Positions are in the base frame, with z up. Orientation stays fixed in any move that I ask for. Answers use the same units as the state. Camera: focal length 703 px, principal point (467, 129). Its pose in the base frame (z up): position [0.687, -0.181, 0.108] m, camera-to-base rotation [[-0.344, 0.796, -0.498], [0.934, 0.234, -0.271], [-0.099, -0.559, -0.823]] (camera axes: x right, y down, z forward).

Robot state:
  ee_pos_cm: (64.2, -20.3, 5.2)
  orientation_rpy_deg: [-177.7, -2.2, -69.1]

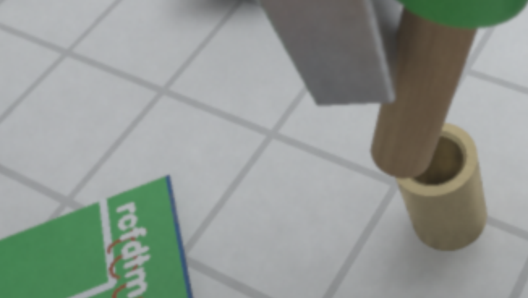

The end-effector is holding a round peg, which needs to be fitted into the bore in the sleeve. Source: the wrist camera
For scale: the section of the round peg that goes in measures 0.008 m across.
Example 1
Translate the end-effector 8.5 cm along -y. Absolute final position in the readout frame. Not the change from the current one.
(64.2, -28.8, 5.2)

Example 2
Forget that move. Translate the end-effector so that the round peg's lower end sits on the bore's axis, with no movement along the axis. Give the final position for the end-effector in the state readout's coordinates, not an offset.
(63.5, -20.3, 5.2)
